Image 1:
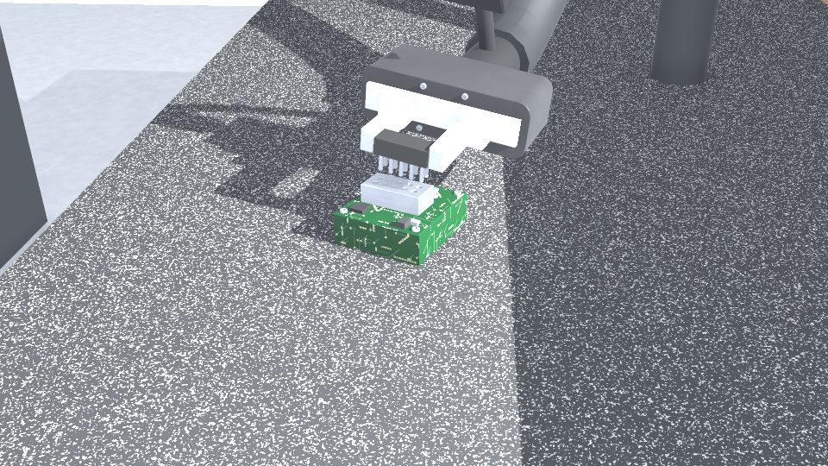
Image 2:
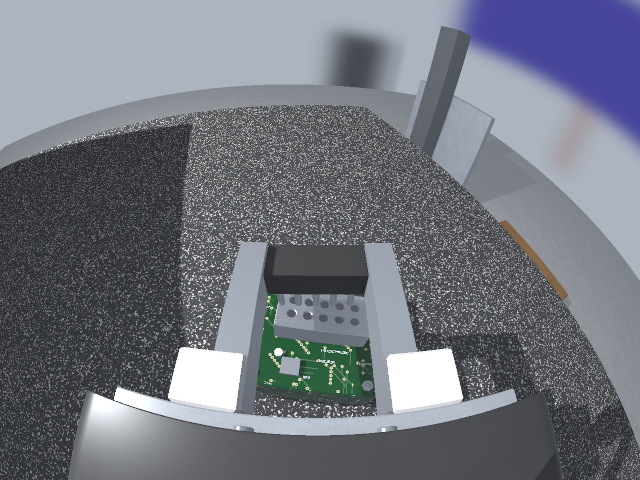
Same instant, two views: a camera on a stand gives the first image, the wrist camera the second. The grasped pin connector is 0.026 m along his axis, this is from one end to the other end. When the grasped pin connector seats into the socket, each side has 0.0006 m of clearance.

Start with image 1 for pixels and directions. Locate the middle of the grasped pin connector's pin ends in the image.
[403, 173]
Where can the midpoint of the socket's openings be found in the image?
[397, 184]
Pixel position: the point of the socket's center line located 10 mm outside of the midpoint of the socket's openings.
[397, 171]
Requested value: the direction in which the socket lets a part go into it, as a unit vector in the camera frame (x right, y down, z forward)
[0.00, 0.88, 0.48]
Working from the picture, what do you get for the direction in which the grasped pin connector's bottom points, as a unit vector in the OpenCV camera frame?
[-0.08, 0.84, 0.54]
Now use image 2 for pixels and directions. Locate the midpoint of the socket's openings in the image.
[324, 310]
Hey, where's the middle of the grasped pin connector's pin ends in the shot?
[315, 296]
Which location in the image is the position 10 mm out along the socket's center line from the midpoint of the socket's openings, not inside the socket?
[327, 300]
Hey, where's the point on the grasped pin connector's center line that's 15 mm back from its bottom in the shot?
[315, 276]
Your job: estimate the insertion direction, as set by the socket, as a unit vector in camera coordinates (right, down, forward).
[-0.12, 0.70, 0.71]
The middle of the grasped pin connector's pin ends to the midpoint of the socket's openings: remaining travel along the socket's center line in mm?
11 mm
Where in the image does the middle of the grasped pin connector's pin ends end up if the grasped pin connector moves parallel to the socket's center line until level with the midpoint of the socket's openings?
[313, 307]
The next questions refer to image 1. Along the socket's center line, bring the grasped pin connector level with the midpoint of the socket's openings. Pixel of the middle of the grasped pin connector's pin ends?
[403, 186]
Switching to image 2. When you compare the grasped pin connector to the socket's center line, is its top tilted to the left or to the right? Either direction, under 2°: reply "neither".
left
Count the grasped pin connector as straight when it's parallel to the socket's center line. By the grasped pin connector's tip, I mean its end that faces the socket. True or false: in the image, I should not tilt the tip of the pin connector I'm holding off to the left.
False
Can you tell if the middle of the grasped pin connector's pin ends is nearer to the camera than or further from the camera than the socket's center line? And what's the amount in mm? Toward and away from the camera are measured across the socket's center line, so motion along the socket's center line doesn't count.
0 mm
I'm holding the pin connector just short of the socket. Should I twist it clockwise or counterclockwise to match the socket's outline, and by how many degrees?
Clockwise, 5 degrees.
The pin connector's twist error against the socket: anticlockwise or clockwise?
The twist error is anticlockwise.
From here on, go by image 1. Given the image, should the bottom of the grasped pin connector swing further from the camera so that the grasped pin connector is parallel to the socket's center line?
no
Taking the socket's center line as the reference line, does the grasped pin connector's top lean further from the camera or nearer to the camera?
nearer
